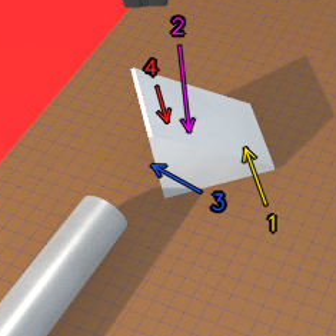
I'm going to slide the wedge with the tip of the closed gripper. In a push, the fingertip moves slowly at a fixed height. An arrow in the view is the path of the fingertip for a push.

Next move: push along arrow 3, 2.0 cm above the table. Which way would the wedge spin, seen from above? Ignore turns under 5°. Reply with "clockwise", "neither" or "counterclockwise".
clockwise
